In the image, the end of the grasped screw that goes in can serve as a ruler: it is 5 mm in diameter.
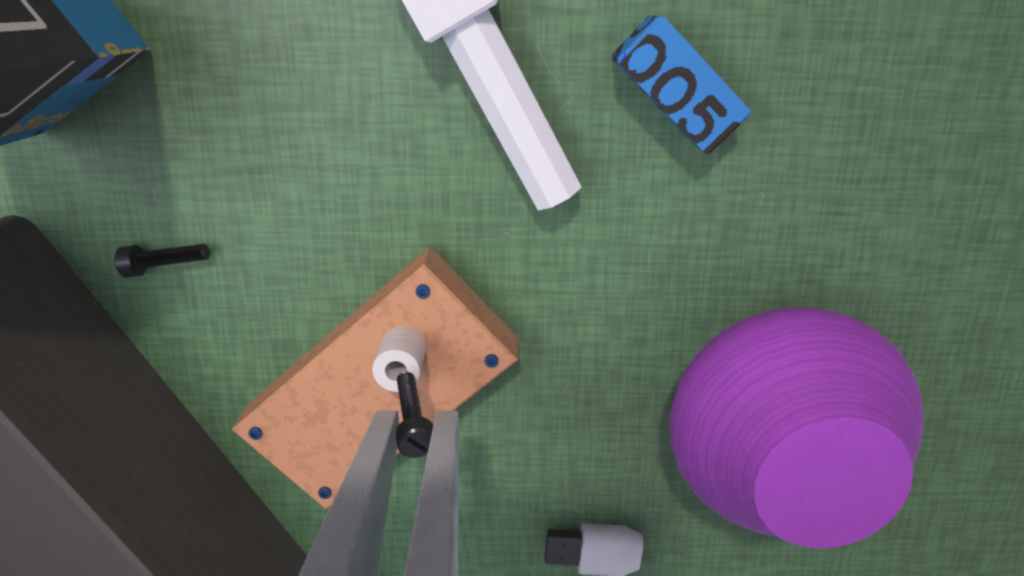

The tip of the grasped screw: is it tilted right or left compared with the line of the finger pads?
Left
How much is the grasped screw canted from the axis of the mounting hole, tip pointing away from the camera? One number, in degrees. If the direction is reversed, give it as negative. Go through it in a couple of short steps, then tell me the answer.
Tip at [405, 378]
20 mm back along its center line: [414, 428]
If it were straight, that would be at [394, 417]
The difference has a component of 7.5 px away from the camera
At about 3.52 px/mm, that's 7.5 / 3.52 = 2.1 mm
Its rear end leans asin(2.1 / 20) = 6° that way, so its tip points towards the camera
So: -6
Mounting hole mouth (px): [396, 371]
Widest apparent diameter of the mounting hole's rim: 23 px
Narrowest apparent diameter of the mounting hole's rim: 20 px
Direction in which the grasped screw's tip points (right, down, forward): [-0.23, -0.52, 0.82]
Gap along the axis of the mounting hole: 3.8 mm
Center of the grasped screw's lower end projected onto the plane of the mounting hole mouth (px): [407, 371]
